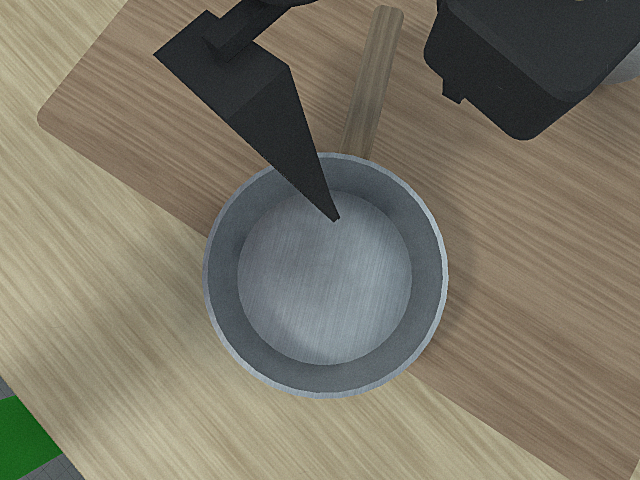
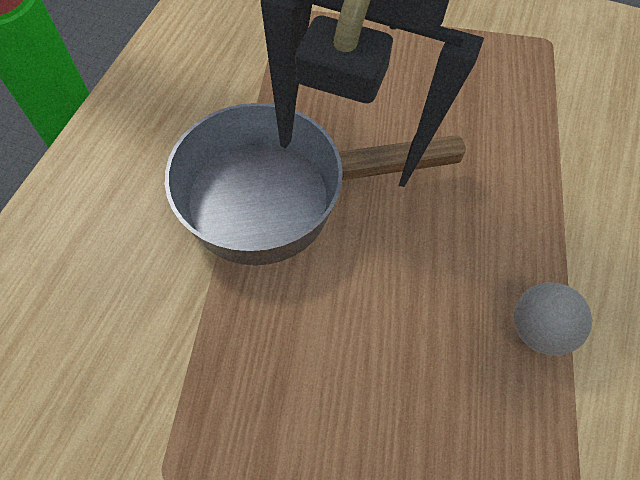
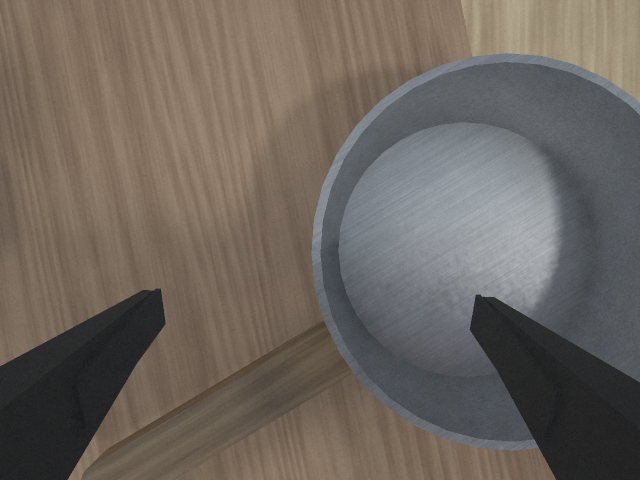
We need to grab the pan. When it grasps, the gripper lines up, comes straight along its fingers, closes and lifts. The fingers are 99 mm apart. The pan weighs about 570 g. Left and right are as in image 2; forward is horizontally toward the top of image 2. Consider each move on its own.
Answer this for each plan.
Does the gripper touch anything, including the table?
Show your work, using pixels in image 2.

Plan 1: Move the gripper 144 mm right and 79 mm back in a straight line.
Path of the gripper's tip: (343, 163) to (531, 249)
Height above the table: 75 mm to 75 mm
Nothing is in the way.
Answer: No

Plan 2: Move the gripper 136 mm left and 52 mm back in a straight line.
Path of the gripper's tip: (343, 163) to (171, 216)
Height above the table: 75 mm to 75 mm
Nothing is in the way.
Answer: No

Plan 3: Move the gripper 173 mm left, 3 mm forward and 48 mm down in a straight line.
Path of the gripper's tip: (343, 163) to (150, 189)
Height above the table: 75 mm to 27 mm
After 103 mm, a finger hits the pan at (171, 161).
Answer: Yes

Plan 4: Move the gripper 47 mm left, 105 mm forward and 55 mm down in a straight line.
Path of the gripper's tip: (343, 163) to (291, 108)
Height above the table: 75 mm to 20 mm
After 67 mm, a finger hits the pan at (262, 106).
Answer: Yes

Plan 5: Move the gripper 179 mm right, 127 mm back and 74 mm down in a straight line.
Path of the gripper's tip: (343, 163) to (551, 338)
Height above the table: 75 mm to 1 mm
After 133 mm, a finger hits the ball at (528, 290).
Answer: Yes
